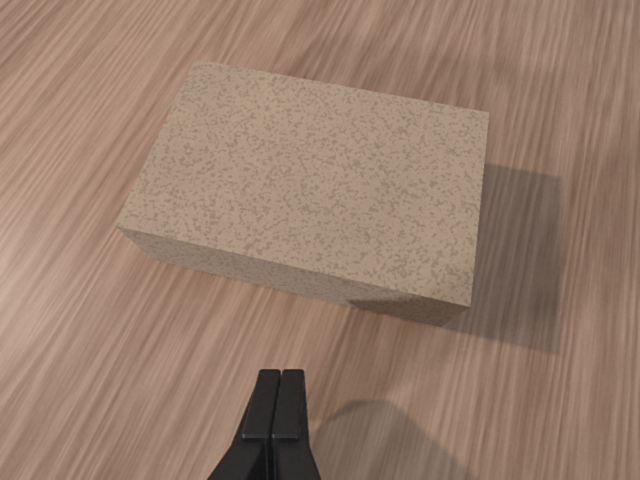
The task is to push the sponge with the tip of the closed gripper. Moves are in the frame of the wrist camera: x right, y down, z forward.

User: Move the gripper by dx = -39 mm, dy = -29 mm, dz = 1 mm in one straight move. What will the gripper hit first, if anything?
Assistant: Nothing

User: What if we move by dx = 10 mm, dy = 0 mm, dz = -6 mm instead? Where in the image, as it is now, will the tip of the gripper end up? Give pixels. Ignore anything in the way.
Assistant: (323, 422)

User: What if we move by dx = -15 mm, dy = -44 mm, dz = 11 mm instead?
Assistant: (232, 237)

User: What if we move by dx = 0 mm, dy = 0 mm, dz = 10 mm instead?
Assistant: (285, 396)
